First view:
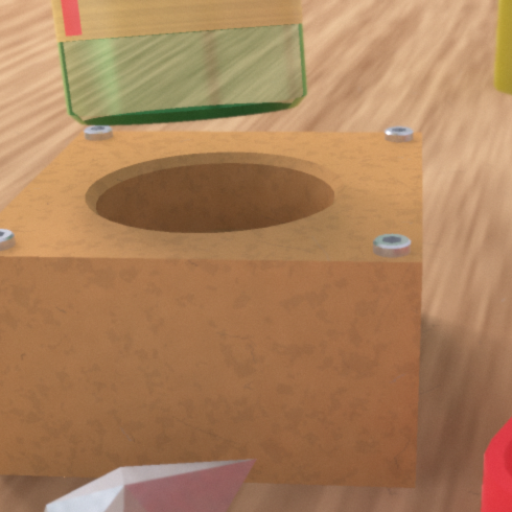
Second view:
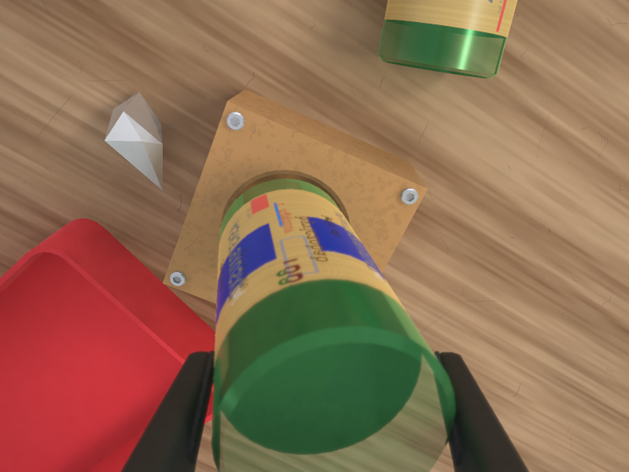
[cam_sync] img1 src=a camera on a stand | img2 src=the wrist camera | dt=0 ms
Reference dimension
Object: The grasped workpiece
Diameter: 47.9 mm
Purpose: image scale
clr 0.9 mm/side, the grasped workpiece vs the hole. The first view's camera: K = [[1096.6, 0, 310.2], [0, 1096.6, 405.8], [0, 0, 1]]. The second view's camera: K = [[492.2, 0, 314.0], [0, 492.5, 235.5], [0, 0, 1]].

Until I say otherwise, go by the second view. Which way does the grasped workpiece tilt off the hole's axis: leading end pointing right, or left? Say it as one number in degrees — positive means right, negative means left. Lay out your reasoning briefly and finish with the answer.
Leading end at (283, 238)
50 mm back along its center line: (301, 303)
If it were straight, that would be at (270, 304)
The difference has a component of 30.8 px right
At about 3.5 px/mm, that's 30.8 / 3.5 = 8.8 mm
Its rear end leans asin(8.8 / 50) = 10° that way, so its leading end points left
Answer: -10
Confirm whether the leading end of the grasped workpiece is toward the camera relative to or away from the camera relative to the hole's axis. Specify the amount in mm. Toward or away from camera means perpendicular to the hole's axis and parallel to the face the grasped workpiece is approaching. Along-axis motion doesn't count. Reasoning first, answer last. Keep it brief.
The second view: leading end at (283, 238), hole at (285, 233)
The first view: leading end at (189, 113), hole at (215, 188)
Let g be the gap along the axis, d the offset away from the second view's camera, and s the offset to the right in the second view
s ≈ -0.4 mm
In the second view it looks 2.0 mm out along the axis: 0.37 g + 0.93 d = 2.0
In the first view it looks 15.0 mm out along the axis: 0.95 g + 0.01 d + 0.3 s = 15.0
Solving: g = 16.0 mm, d = -4.2 mm
Answer: Toward, 4.2 mm
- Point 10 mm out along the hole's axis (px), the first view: (212, 140)
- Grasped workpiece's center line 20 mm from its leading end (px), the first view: (178, 7)
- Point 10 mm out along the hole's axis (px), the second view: (283, 242)
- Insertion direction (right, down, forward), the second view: [0.02, -0.37, 0.93]
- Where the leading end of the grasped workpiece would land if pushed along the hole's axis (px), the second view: (286, 223)
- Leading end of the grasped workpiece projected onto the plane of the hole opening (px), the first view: (195, 190)
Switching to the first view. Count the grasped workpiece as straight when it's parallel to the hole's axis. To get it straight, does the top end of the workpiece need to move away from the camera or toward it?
Toward
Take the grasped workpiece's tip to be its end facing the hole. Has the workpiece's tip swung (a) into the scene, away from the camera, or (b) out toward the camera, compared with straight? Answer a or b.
b
